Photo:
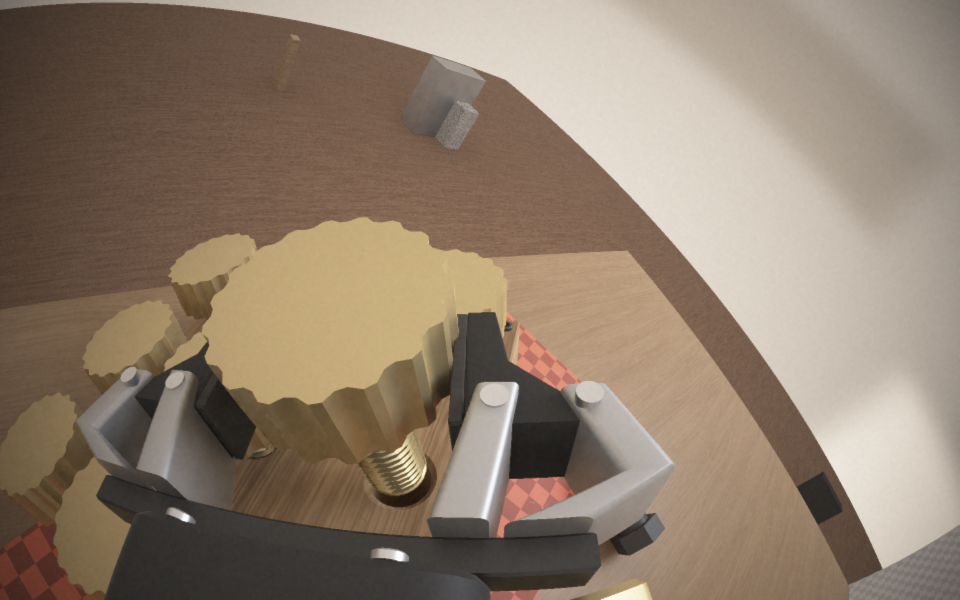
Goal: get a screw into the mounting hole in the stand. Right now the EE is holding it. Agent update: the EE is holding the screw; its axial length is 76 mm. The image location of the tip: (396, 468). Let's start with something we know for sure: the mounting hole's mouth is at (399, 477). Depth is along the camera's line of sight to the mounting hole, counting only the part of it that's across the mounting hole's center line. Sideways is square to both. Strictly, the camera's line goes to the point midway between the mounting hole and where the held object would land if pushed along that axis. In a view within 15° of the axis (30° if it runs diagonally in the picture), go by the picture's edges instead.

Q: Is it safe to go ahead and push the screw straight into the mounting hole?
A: Not yet. Swing the screw's rear end 3.5° to the right and 6.0° further from the camera, pivoting on its tip. Then slide it straight in.
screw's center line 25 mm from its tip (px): (378, 431)
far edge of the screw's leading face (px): (388, 445)
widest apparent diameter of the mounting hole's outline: 62 px
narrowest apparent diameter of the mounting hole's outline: 53 px
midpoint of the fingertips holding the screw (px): (356, 345)
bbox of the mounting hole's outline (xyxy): [368, 451, 430, 504]
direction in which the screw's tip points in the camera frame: [0.03, 0.73, 0.69]
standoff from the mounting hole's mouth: 6.0 mm
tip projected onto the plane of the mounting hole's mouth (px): (399, 477)
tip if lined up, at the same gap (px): (396, 467)
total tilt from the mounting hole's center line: 7.0°
